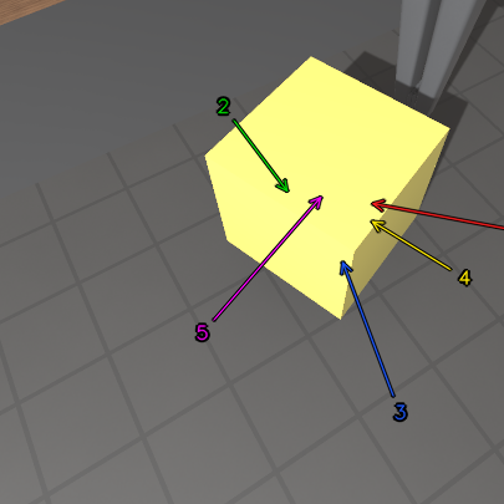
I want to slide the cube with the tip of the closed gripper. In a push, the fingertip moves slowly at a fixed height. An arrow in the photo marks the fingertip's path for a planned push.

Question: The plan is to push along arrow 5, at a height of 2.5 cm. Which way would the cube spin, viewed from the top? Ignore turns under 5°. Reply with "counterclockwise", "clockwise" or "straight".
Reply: straight
